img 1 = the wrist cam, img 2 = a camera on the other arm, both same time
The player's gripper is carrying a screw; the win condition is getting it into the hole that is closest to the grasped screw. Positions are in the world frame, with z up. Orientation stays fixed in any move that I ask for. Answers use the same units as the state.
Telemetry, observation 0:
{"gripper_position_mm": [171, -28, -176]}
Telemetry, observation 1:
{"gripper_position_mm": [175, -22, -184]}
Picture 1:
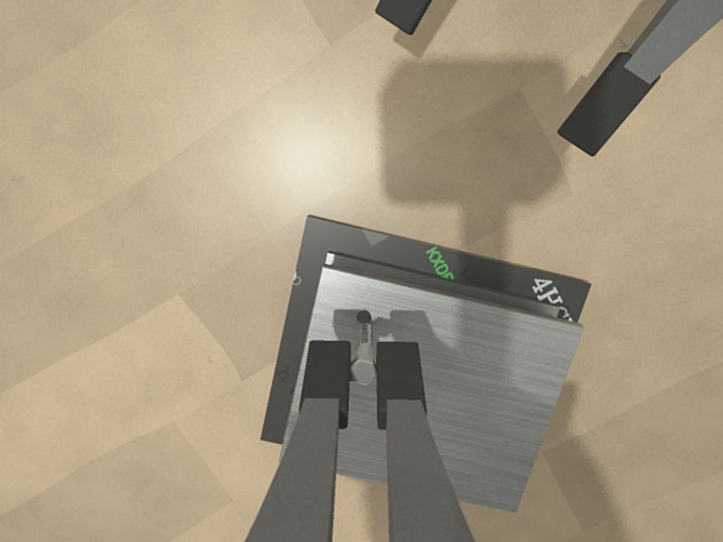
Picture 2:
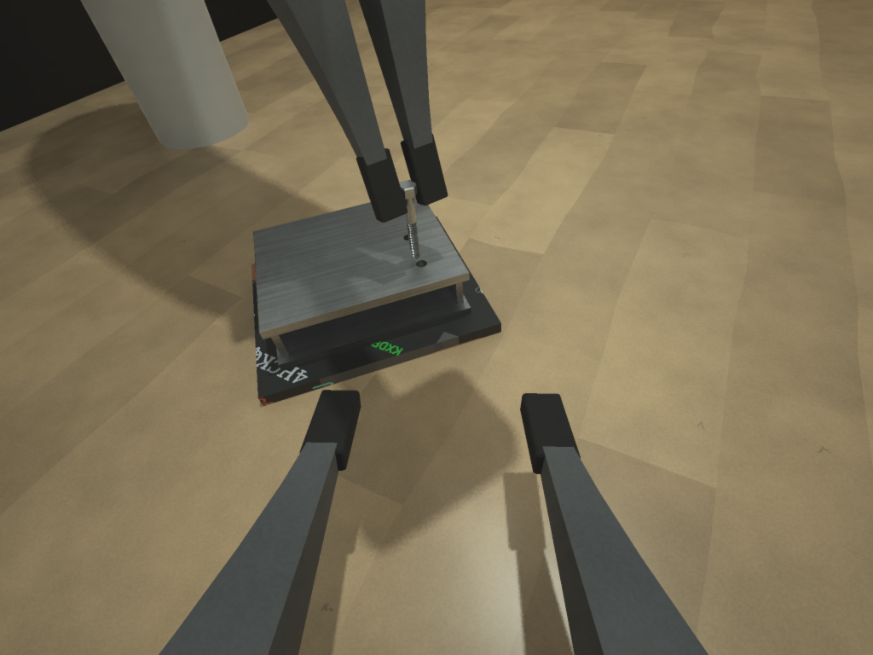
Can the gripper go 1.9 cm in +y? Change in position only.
[0, 19, 0]
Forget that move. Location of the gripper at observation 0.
[171, -28, -176]
